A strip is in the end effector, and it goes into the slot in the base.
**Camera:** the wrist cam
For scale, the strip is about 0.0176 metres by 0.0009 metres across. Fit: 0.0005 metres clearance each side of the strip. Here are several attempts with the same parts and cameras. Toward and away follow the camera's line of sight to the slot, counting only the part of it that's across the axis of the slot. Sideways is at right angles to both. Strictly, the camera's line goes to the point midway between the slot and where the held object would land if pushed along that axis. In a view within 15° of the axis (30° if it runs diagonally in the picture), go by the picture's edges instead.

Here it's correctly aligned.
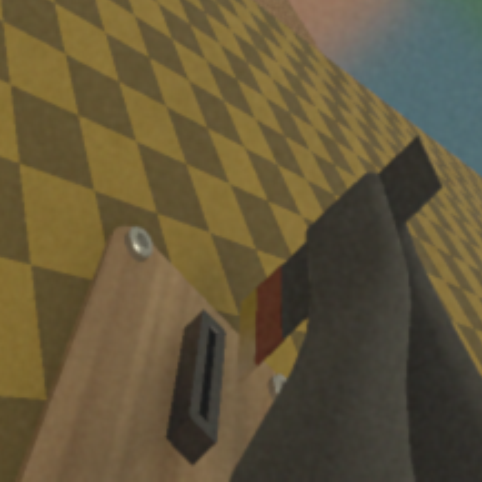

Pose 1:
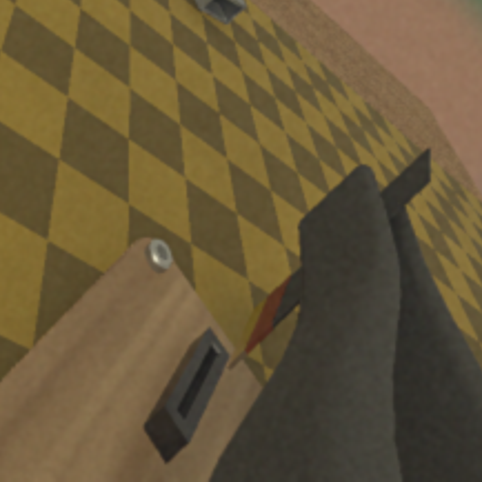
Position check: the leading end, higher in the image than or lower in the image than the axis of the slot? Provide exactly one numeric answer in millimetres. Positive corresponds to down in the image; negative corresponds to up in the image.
0
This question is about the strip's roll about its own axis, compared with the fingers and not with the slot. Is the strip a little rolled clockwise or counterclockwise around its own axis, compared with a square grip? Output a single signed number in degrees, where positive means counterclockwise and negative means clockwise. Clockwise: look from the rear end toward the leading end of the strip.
-17
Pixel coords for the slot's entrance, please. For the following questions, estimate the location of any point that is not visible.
(200, 378)

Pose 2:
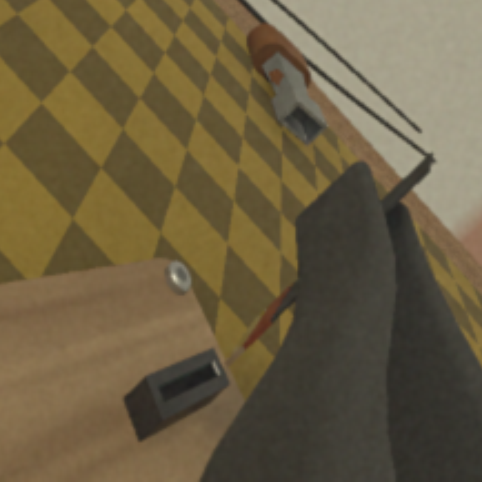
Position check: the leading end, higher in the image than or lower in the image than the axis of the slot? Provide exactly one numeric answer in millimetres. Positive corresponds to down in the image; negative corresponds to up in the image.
1
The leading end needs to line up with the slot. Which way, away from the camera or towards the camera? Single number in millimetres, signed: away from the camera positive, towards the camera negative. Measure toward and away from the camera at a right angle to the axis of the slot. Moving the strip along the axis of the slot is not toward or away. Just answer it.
-2
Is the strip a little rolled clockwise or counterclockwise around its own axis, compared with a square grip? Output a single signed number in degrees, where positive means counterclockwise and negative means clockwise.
-23
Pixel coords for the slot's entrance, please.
(190, 380)

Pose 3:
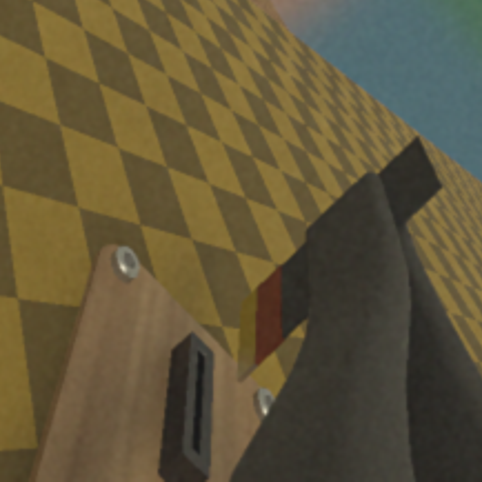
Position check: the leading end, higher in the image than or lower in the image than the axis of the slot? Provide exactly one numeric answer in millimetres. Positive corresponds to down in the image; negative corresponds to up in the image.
-2
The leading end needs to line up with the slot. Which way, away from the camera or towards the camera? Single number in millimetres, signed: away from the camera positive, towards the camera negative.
-1
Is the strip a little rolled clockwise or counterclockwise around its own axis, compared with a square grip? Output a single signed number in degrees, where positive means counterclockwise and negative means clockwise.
0
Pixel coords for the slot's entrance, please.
(200, 397)

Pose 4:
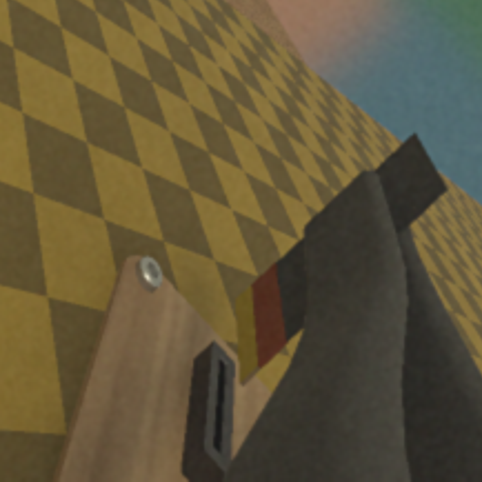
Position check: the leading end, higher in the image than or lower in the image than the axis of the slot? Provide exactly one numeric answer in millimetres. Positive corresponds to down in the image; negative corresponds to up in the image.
-5
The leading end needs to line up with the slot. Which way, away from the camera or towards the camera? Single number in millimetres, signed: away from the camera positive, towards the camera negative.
6
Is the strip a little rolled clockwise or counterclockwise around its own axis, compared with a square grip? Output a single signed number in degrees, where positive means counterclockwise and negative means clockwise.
6
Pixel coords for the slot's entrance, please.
(221, 401)

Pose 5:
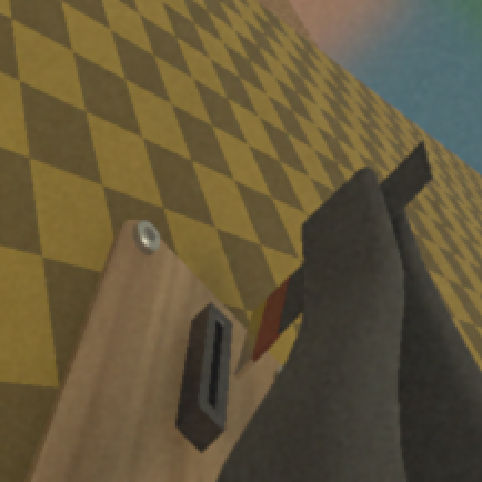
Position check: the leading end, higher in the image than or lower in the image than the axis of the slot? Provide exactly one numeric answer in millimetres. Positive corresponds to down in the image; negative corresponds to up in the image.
1
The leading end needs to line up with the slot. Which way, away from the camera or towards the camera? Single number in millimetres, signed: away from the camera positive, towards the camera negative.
1
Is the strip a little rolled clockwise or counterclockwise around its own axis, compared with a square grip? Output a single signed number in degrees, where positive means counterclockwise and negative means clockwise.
-12
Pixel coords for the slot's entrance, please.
(217, 360)

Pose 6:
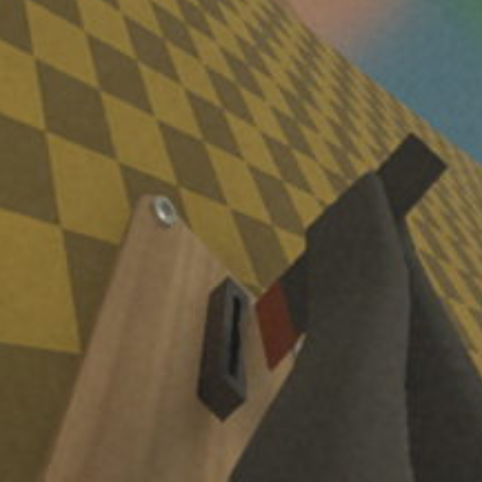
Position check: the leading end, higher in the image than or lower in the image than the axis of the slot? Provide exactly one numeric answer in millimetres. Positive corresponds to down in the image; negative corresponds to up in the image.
4
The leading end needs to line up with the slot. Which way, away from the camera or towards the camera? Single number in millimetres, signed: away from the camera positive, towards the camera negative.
5
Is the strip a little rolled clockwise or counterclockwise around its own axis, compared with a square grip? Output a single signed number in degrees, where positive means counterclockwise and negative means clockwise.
0
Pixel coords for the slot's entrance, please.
(236, 332)

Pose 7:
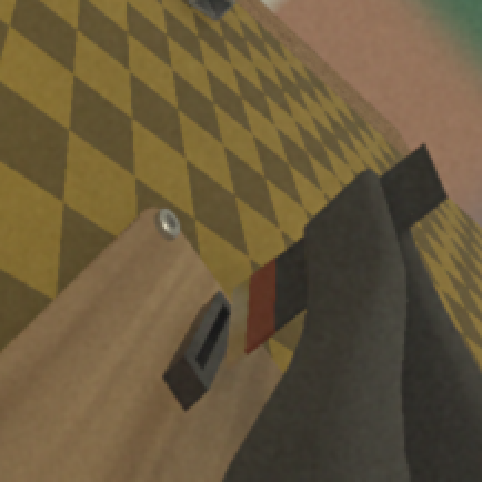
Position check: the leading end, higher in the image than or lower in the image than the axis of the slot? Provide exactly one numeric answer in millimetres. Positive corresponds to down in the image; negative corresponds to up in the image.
1
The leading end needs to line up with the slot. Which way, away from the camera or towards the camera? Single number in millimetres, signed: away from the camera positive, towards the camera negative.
4
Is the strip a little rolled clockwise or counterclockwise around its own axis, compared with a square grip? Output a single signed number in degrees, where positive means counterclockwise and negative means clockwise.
0
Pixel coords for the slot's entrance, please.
(214, 335)
